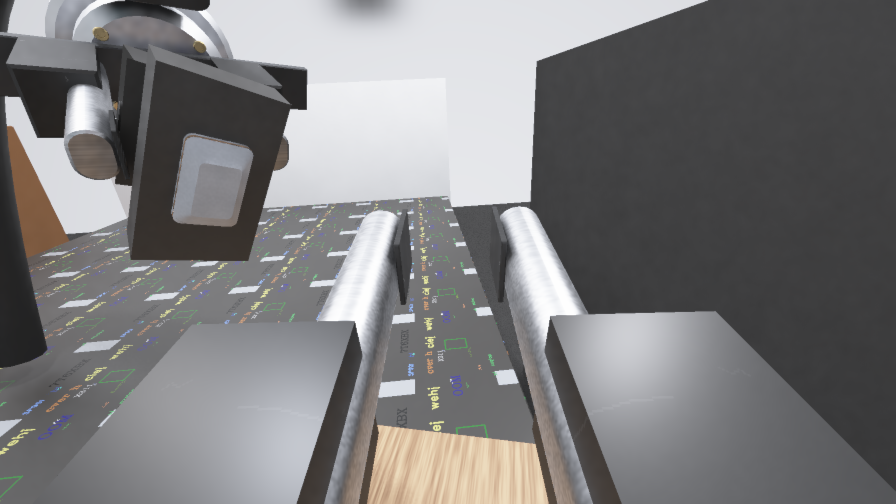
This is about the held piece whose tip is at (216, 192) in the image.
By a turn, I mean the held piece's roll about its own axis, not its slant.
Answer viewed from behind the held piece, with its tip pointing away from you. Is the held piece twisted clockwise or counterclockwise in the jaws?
Counterclockwise

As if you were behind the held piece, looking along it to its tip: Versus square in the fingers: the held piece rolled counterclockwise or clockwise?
Counterclockwise

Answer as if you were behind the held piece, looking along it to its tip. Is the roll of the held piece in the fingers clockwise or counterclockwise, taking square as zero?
Counterclockwise

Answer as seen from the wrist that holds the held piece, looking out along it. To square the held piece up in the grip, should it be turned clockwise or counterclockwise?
Clockwise
